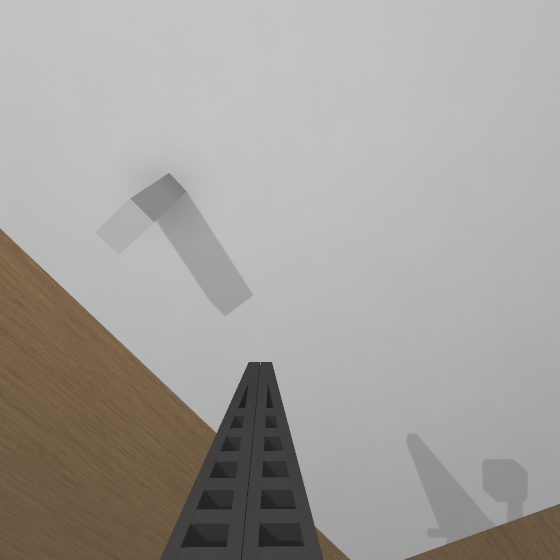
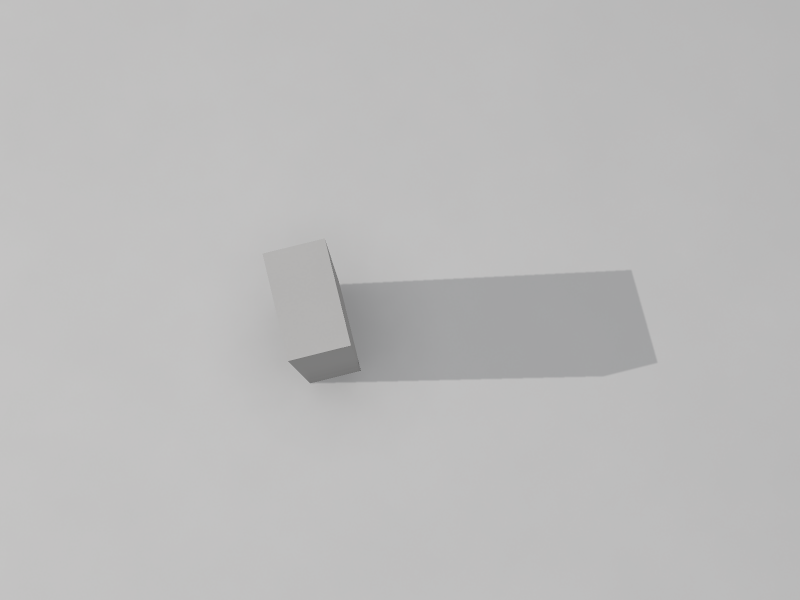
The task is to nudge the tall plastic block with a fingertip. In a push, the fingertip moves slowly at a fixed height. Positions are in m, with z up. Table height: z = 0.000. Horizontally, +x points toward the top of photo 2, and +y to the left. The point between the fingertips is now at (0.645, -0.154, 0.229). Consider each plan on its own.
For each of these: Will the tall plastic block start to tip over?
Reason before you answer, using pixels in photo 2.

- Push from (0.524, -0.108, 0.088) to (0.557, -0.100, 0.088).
Center of mass: (316, 318)
Path: (340, 410) to (317, 312)
The push is 0.088 m up, and the edge of the base is 0.019 m past the center of mass.
Tipping takes table friction over about 0.2, and most tables have more.
Answer: Yes

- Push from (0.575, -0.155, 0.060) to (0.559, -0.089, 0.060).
Center of mass: (316, 318)
Path: (473, 274) to (293, 319)
The push is 0.060 m up, and the edge of the base is 0.011 m past the center of mass.
Tipping takes table friction over about 0.2, and most tables have more.
Answer: Yes
